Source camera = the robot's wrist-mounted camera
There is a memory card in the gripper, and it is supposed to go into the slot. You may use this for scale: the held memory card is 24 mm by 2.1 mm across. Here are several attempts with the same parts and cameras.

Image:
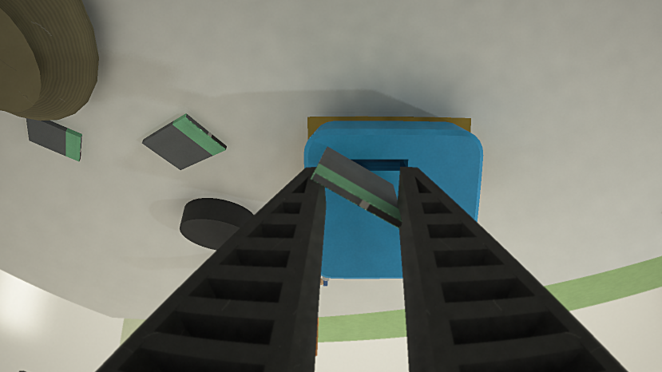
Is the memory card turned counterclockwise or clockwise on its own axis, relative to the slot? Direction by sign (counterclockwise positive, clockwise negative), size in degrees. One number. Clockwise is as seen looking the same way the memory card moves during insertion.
-31
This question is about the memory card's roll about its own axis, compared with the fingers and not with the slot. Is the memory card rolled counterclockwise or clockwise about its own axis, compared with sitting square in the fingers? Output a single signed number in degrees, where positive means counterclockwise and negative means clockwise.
-31
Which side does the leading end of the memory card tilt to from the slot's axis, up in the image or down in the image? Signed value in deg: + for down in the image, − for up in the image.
0

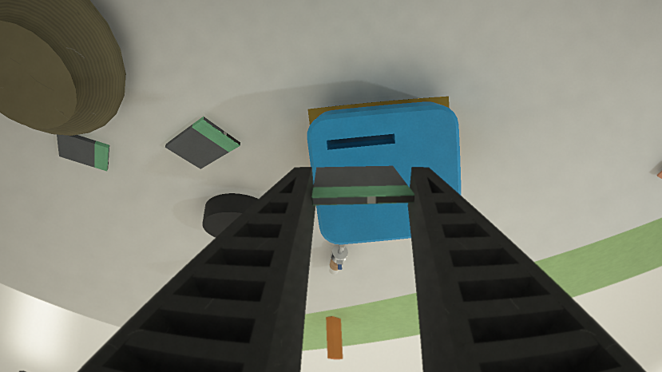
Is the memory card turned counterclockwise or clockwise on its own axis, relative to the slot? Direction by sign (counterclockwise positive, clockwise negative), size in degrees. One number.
-6
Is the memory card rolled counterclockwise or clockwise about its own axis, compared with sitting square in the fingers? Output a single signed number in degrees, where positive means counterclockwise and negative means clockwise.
0
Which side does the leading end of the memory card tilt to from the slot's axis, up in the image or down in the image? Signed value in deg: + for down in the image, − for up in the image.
1

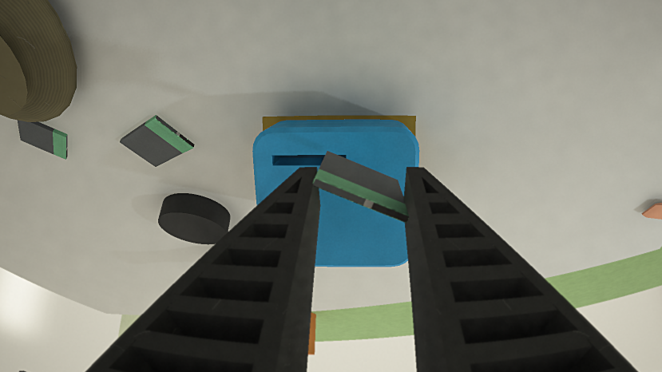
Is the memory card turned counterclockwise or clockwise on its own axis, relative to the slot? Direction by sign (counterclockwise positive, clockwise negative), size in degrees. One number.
-23
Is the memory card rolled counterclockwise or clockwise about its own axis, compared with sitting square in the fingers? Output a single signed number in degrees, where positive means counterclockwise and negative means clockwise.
-23
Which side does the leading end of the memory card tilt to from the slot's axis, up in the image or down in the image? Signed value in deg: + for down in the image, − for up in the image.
0

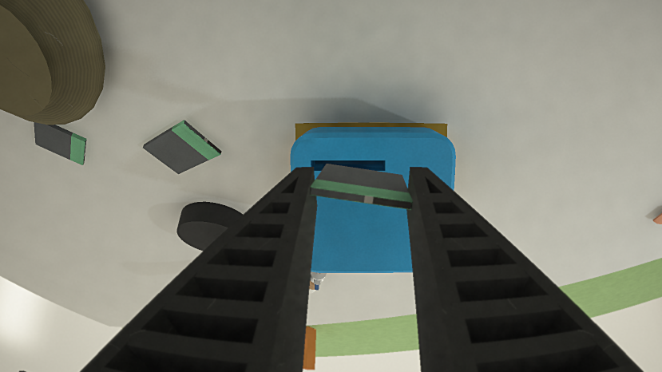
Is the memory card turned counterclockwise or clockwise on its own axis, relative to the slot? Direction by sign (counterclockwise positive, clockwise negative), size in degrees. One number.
-8
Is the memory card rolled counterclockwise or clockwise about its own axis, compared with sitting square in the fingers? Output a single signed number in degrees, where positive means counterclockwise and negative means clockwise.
-8
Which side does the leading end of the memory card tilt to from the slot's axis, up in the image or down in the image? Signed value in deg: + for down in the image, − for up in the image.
1

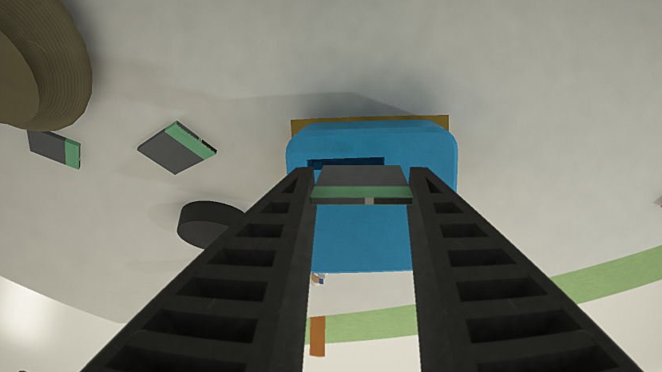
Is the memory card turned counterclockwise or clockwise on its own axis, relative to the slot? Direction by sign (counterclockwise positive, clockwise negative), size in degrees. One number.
-2
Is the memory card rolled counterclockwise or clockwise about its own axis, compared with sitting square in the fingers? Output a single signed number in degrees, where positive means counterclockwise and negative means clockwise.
0
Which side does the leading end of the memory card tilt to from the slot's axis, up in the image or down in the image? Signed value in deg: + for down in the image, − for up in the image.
0

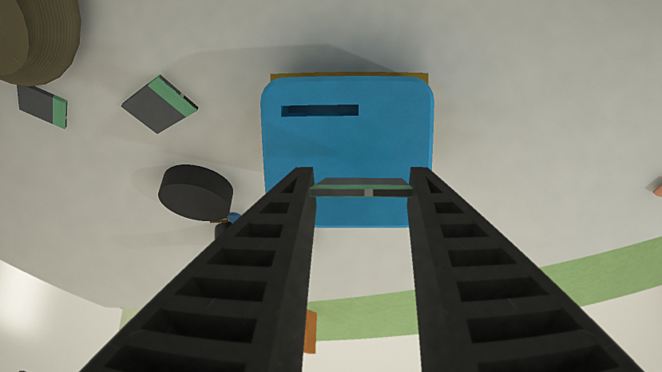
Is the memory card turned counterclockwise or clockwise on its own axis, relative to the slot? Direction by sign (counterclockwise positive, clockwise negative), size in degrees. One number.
0
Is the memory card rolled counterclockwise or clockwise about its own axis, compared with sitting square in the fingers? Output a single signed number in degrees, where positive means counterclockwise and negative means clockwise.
0
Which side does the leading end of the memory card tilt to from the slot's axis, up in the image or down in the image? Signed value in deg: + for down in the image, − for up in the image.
11

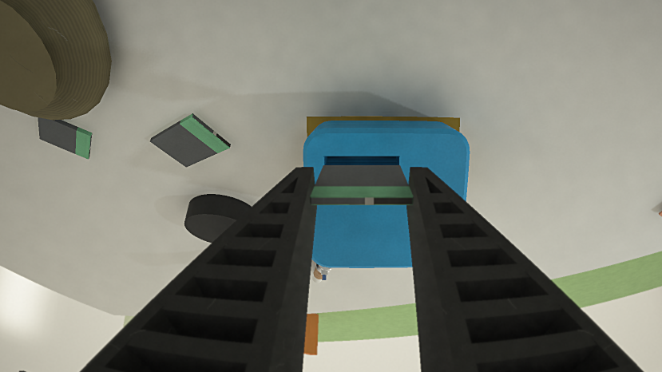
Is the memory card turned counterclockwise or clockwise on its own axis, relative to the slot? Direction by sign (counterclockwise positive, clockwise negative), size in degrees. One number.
0
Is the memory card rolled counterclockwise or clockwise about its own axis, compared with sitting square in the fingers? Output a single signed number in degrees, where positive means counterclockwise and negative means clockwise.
0
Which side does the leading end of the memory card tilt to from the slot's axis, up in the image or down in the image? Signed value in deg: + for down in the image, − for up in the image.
0

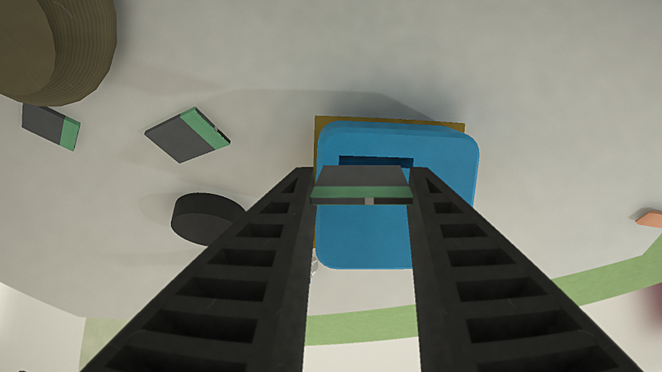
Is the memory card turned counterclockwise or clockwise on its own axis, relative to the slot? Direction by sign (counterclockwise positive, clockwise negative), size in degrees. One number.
3
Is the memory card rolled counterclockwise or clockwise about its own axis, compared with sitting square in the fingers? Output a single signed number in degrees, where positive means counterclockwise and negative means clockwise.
0
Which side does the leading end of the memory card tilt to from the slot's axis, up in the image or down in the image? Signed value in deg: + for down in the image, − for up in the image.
-1
